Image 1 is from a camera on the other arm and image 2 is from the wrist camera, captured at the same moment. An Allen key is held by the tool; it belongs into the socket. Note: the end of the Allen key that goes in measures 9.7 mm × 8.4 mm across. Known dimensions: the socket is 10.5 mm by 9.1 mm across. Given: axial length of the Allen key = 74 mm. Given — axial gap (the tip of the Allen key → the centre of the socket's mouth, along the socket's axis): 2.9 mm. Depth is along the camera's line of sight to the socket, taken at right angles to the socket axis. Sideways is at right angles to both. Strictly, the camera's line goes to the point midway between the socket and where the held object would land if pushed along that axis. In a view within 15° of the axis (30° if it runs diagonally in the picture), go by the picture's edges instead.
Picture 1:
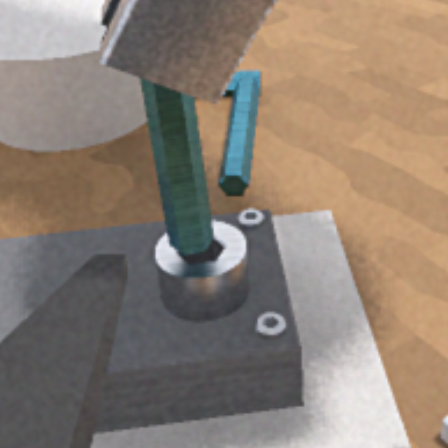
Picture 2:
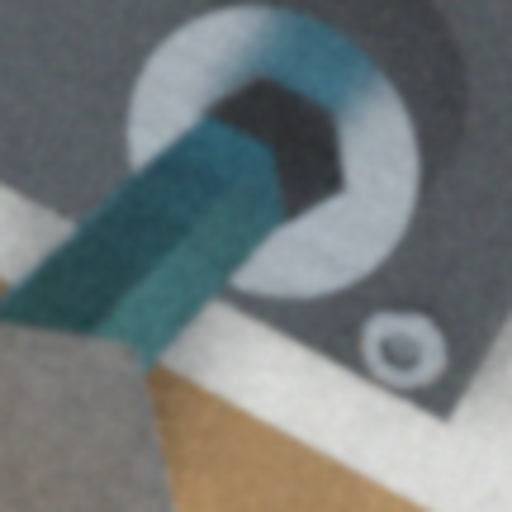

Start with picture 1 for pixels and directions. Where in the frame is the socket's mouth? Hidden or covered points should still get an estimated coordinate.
(200, 248)

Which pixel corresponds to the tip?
(192, 242)

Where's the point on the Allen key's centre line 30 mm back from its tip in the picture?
(172, 121)

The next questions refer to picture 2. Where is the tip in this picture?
(222, 184)

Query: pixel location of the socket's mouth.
(269, 157)

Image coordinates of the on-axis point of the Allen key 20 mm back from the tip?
(89, 318)

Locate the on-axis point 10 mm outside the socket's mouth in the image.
(215, 223)

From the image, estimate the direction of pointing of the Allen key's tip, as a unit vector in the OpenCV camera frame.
[0.42, -0.56, 0.71]

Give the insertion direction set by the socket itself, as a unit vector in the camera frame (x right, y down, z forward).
[0.38, -0.59, 0.71]

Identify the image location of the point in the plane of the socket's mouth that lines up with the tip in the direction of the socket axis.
(237, 165)

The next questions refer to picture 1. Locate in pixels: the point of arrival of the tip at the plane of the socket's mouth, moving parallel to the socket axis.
(193, 253)

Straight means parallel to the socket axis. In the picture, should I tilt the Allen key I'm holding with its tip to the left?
Yes

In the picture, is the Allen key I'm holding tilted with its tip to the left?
No

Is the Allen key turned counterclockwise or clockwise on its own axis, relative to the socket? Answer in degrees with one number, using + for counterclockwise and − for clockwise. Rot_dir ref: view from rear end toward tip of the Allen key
3

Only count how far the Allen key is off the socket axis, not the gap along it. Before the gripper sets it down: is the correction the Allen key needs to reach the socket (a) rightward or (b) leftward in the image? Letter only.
a

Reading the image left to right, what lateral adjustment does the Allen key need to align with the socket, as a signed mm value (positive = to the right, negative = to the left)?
+1.8 mm

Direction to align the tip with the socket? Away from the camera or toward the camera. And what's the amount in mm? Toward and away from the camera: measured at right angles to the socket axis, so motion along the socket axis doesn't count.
away, 1.6 mm

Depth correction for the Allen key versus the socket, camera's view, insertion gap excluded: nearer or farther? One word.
farther

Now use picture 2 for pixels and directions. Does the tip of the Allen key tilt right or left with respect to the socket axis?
right

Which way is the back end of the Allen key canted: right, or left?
It's canted left.
